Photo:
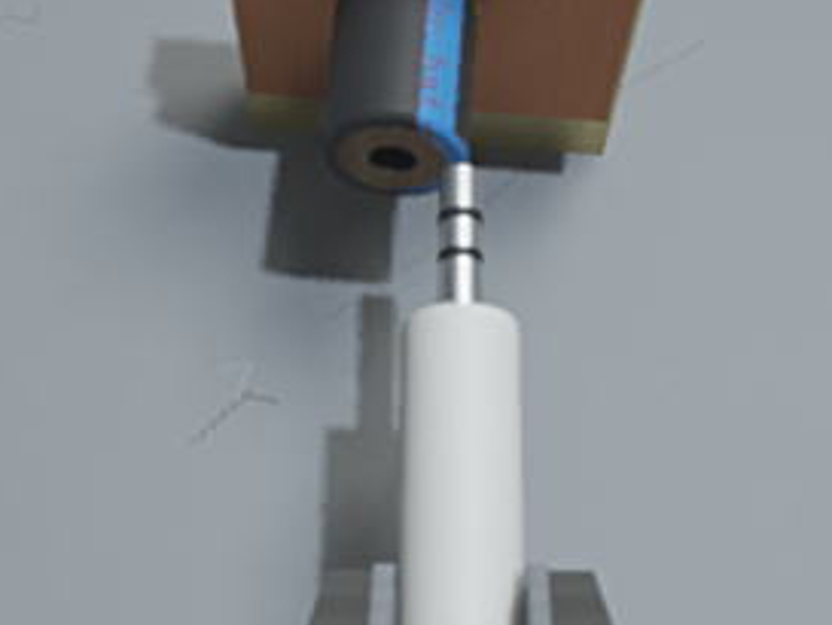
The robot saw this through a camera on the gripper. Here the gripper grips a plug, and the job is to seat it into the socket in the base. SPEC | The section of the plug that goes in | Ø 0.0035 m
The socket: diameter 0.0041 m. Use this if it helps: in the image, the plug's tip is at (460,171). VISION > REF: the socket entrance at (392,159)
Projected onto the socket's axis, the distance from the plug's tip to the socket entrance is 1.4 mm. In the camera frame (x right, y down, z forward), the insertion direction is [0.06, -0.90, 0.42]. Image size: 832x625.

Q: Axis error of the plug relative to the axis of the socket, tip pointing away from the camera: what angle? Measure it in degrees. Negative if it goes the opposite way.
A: -1.1

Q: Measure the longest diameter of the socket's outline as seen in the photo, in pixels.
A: 50 px

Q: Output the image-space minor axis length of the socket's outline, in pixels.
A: 27 px

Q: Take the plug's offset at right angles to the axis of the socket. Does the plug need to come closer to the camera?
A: No.

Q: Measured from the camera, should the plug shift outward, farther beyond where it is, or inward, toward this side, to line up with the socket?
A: Outward

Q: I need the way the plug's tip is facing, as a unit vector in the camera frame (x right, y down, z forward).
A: [0.00, -0.92, 0.40]

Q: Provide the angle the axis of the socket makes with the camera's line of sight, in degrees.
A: 56.8°

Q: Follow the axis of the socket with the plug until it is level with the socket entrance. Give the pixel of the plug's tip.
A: (461,156)

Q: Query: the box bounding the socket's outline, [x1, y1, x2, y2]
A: [368, 145, 417, 173]

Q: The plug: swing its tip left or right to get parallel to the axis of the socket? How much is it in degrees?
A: right, 3.5°

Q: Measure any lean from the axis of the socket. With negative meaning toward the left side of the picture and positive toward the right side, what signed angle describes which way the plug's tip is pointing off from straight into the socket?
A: -3.5°

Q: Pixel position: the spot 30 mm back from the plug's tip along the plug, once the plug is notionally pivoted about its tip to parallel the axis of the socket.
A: (434,527)

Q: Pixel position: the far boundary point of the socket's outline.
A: (392,173)
